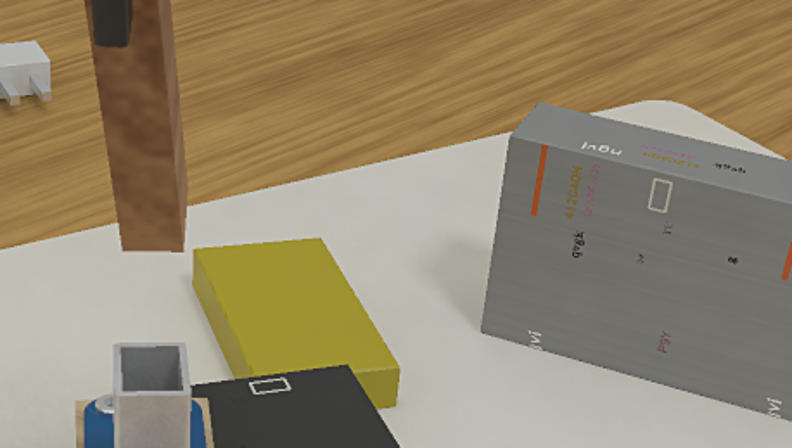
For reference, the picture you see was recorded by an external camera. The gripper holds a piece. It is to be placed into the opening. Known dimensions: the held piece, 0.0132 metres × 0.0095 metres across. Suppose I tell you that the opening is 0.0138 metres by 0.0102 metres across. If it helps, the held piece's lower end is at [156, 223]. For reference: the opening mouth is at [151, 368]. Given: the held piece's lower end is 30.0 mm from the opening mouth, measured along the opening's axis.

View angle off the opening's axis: 57°
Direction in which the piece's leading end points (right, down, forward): [0.01, 0.57, 0.82]
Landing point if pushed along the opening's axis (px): [155, 382]
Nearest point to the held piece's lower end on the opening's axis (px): [152, 210]
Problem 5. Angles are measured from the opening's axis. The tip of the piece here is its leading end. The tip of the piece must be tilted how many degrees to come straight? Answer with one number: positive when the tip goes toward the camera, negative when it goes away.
+20°
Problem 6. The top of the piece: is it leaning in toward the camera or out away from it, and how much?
In toward the camera, 20 degrees
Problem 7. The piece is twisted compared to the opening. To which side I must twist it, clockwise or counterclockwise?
Counterclockwise
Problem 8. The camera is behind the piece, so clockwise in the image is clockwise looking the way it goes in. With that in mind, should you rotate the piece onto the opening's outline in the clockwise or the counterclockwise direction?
Rotate it in the counterclockwise direction.
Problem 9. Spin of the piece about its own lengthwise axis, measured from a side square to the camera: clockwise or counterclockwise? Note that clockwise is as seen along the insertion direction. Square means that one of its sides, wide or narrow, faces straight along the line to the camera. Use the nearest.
Clockwise
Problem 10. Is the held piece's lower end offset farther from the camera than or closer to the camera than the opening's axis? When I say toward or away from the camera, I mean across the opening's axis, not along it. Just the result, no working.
Closer
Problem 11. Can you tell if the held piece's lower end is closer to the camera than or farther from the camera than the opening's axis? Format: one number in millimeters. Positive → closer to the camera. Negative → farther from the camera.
4
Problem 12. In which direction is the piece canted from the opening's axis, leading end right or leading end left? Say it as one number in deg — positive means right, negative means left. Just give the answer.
5
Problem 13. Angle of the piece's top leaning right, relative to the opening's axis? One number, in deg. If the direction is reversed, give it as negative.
-5
